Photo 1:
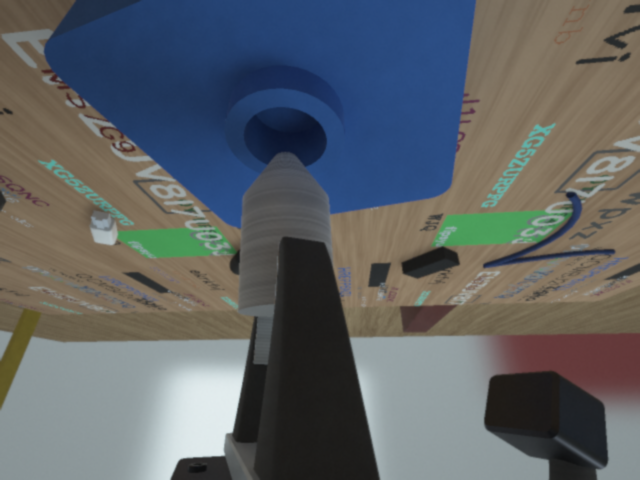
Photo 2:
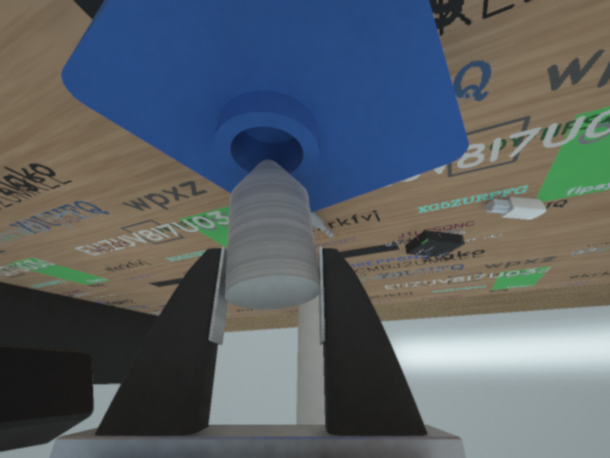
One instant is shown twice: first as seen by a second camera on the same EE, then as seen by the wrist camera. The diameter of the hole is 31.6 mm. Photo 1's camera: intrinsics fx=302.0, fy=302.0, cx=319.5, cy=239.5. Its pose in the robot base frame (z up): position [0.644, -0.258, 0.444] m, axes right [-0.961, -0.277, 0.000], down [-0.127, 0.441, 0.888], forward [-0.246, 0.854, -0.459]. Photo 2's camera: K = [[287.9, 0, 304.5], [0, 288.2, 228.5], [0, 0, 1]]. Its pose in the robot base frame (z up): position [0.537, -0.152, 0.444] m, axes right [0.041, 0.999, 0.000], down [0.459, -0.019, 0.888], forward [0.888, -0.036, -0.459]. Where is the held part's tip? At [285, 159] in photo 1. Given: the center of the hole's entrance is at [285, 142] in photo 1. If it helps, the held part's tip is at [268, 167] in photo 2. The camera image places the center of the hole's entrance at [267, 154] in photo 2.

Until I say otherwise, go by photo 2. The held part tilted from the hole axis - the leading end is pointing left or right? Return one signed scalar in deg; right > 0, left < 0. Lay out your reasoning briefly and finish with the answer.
Leading end at [268, 167]
50 mm back along its center line: [273, 278]
If it were straight, that would be at [259, 283]
The difference has a component of 12.6 px right
At about 3.0 px/mm, that's 12.6 / 3.0 = 4.2 mm
Its tail end leans asin(4.2 / 50) = 5° that way, so its leading end points left
=> -5
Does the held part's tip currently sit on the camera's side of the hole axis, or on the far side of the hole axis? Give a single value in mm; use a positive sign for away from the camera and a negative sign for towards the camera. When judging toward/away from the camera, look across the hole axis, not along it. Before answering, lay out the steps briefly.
Photo 2: leading end at [268, 167], hole at [267, 154]
Photo 1: leading end at [285, 159], hole at [285, 142]
Let g be the gap along the axis, d the offset away from photo 2's camera, and s the offset to the right in photo 2
s ≈ 0.8 mm
In photo 2 it looks 5.3 mm out along the axis: 0.75 g + 0.66 d = 5.3
In photo 1 it looks 0.4 mm across the axis (right is positive): -0.94 d - 0.33 s = 0.4
Solving: g = 7.7 mm, d = -0.7 mm
=> -0.7
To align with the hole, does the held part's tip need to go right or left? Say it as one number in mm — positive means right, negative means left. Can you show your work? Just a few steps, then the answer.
Leading end at [268, 167], hole at [267, 154]
Gap along the axis ≈ 7.7 mm
Pushed straight in, it lands at [269, 153]
Its miss has a component of 2.0 px right
Scale that way ≈ 2.33 px/mm
Offset = 2.0 / 2.33 = 0.9 mm
=> -0.9
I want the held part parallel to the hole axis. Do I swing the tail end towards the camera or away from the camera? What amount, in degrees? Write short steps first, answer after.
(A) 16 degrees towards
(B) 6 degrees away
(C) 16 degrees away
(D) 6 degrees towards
If it were straight, the held part would be seen about 51° from end-on
It's seen about 45° from end-on
Its tail end leans 51 - 45 = 6° towards the camera, so its leading end points away from the camera
=> B
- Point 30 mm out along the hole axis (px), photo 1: [281, 207]
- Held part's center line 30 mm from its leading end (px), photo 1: [286, 233]
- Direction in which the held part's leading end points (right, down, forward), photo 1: [-0.05, -0.94, 0.35]
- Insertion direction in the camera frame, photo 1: [0.00, -0.89, 0.46]
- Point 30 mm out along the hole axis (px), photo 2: [262, 214]
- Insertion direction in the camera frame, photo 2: [0.00, -0.89, 0.46]
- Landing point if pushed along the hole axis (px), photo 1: [286, 144]
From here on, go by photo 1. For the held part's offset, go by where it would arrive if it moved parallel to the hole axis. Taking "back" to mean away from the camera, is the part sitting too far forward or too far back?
too far back
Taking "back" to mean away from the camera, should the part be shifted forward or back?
forward
